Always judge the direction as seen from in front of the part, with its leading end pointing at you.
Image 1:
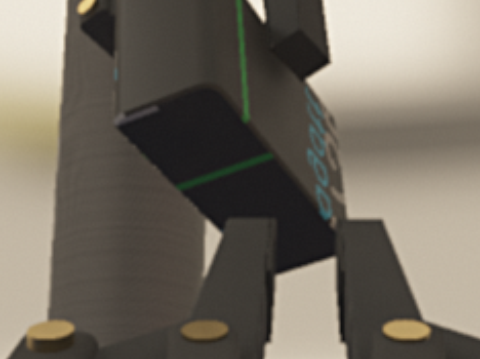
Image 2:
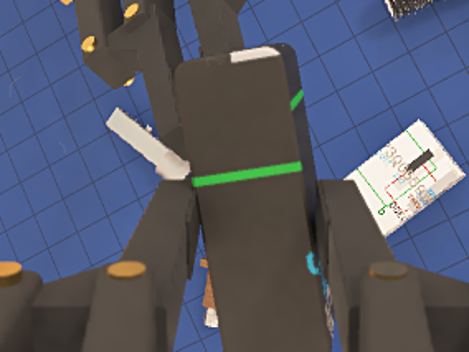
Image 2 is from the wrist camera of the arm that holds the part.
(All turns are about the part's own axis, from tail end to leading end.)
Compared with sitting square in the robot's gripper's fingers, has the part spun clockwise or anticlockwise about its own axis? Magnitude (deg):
10° clockwise
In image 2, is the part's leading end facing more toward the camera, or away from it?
away
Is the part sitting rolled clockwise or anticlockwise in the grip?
clockwise
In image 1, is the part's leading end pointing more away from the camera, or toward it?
toward
